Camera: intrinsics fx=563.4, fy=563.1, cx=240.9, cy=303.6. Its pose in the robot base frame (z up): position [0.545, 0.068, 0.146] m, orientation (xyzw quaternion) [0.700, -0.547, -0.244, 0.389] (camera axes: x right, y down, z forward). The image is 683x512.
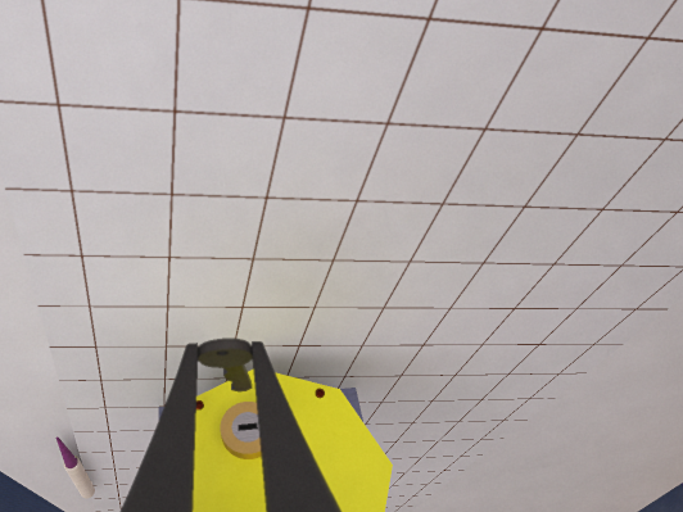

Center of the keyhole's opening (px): (247, 426)
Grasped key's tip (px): (242, 388)
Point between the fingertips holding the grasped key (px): (224, 346)
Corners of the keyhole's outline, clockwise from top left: (237, 424), (257, 422), (257, 429), (238, 430)
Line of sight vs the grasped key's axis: 19 degrees
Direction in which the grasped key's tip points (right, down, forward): [0.14, 0.42, 0.89]
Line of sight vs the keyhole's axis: 23 degrees
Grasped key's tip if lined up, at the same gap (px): (243, 388)
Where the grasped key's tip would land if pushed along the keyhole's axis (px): (246, 427)
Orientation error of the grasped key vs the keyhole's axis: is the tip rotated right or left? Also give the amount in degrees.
6 degrees right
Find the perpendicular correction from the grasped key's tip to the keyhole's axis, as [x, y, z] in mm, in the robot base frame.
[0.2, -0.6, 0.0]
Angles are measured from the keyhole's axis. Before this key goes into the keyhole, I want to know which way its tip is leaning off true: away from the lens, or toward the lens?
Away from the lens
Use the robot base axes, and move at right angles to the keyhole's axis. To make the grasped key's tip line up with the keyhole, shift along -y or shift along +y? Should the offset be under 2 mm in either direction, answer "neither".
neither
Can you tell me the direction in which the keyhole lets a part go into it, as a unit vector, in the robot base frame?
[-0.94, -0.33, 0.00]
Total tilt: 11 degrees
